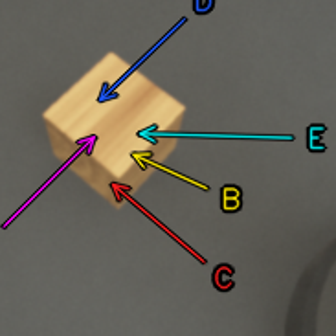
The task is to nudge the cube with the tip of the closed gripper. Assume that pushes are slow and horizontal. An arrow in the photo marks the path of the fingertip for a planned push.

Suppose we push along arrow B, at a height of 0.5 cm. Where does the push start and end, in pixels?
From (207, 188) to (133, 154)

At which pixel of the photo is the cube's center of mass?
(114, 132)

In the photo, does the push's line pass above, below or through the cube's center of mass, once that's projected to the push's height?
Through it

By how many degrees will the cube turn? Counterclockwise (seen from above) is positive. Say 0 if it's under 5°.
0
